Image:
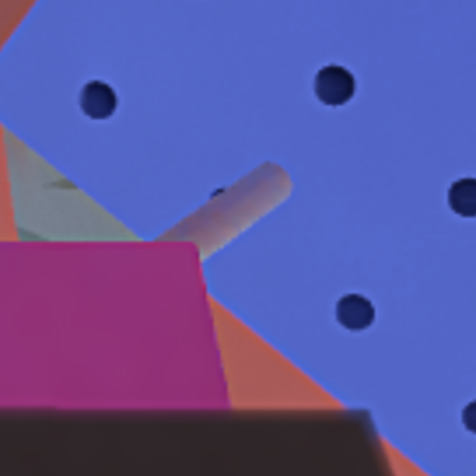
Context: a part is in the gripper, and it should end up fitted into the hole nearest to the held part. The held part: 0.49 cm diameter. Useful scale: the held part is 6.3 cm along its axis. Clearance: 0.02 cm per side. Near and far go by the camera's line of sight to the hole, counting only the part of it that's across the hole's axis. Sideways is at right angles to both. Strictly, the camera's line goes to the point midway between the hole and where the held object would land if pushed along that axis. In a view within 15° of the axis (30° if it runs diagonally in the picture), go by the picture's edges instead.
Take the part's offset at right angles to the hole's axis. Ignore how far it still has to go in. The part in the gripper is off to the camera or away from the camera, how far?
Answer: Away from the camera, 2.0 mm.
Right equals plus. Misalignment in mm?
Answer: -0.7 mm
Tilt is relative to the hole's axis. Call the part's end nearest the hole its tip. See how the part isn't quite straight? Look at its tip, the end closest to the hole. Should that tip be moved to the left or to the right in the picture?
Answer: Left
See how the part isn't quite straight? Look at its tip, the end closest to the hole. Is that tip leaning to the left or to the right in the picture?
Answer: Right
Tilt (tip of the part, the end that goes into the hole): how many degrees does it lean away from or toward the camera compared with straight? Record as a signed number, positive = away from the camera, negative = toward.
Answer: -14°
